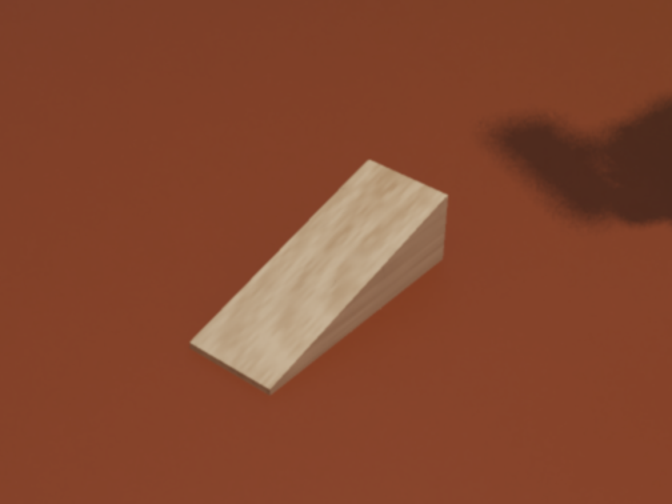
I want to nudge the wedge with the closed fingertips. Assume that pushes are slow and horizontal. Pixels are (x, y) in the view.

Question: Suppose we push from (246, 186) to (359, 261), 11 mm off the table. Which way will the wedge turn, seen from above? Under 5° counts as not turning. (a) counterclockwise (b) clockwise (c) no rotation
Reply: b
